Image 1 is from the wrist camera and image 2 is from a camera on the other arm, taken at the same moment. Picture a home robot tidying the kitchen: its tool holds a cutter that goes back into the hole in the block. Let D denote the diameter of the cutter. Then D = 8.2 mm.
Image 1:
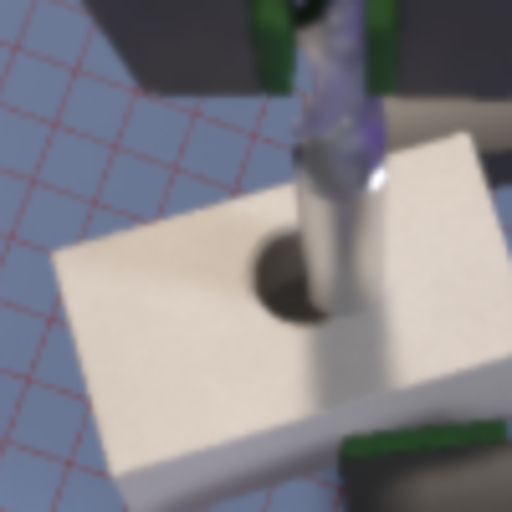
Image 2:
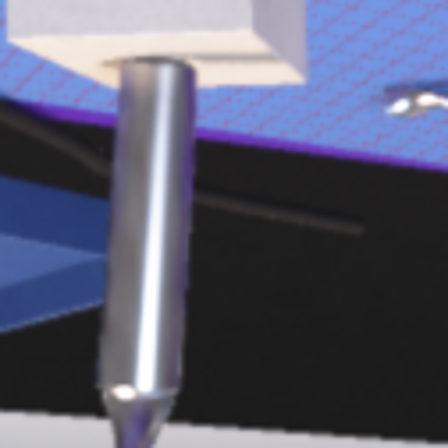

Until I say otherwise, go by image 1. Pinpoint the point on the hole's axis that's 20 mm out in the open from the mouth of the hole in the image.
[293, 218]

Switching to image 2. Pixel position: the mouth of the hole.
[150, 63]

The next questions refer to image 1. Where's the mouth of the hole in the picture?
[300, 275]

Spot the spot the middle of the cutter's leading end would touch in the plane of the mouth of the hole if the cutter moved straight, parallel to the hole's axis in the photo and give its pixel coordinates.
[344, 281]

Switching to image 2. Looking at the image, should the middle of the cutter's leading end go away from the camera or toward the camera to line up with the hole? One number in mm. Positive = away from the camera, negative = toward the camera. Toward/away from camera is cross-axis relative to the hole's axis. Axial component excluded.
+4

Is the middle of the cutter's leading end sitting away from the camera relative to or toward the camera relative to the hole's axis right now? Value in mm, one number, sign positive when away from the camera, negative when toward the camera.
-4

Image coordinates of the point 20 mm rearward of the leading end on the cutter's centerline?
[146, 258]

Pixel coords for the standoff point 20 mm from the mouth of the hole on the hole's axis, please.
[151, 255]

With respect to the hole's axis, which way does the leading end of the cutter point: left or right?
Right

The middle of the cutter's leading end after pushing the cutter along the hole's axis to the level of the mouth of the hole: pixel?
[160, 58]

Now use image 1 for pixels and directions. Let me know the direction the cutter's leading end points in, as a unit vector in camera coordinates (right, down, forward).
[-0.03, 0.39, 0.92]

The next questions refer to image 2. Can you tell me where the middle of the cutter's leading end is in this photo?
[160, 62]

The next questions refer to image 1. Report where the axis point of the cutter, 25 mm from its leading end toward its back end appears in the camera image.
[340, 189]

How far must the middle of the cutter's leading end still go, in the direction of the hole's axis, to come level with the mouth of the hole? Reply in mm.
0 mm

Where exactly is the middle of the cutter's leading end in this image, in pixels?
[344, 280]

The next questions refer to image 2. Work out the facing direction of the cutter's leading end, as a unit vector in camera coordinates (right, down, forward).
[0.06, -0.97, 0.22]

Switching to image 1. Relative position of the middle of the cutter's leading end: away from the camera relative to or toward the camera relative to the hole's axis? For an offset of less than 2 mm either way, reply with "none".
none

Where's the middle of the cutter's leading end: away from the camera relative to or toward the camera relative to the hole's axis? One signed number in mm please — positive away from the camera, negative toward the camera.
-1

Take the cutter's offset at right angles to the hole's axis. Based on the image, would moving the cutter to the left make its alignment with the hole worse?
No

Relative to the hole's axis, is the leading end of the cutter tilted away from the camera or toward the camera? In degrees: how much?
4 degrees toward

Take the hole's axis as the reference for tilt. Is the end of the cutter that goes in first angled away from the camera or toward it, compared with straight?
toward
